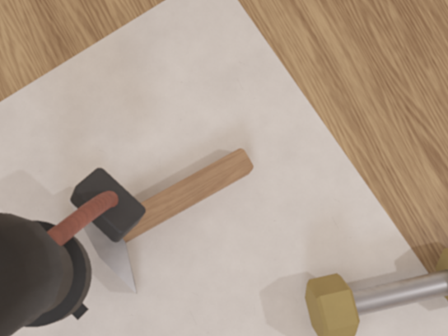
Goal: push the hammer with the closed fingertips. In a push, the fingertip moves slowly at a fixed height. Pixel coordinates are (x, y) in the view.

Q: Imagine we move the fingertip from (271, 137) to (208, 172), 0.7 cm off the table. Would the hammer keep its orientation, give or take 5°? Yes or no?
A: Yes
